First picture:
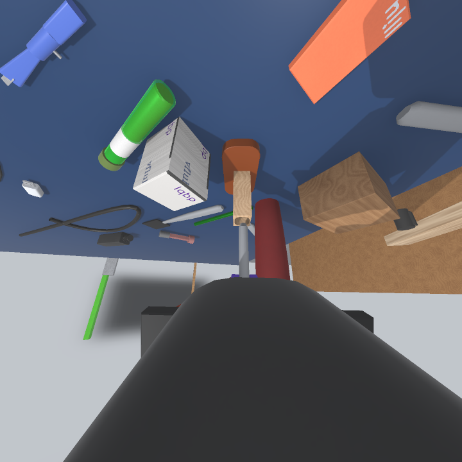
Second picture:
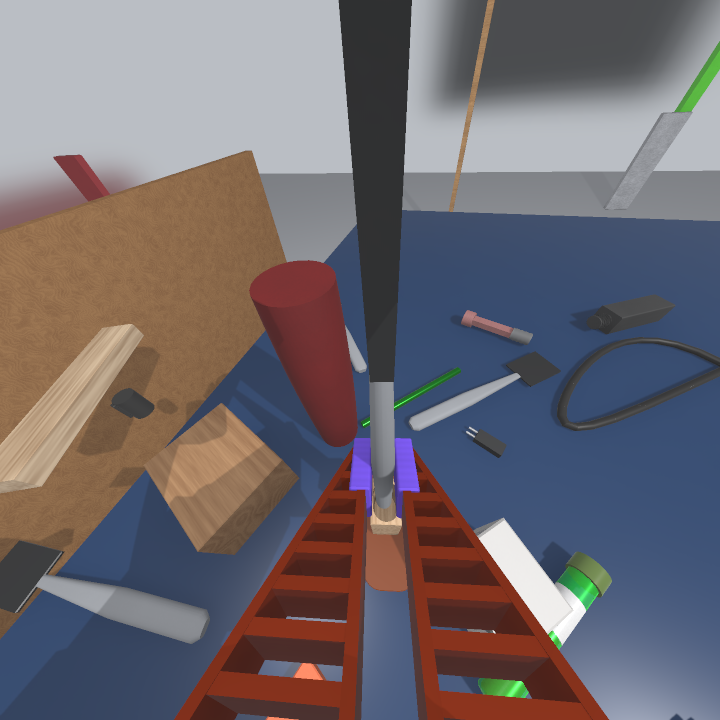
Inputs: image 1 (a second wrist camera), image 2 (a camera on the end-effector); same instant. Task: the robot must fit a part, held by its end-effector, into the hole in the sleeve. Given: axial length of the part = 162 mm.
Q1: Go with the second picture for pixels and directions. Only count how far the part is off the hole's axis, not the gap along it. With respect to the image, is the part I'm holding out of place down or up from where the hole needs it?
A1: up
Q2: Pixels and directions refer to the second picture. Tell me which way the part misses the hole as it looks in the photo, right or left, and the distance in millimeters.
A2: Left, 1 millimeter
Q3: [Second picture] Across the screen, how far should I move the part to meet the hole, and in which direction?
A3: 1 mm to the right
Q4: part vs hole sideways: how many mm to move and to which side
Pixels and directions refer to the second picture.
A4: 1 mm, right
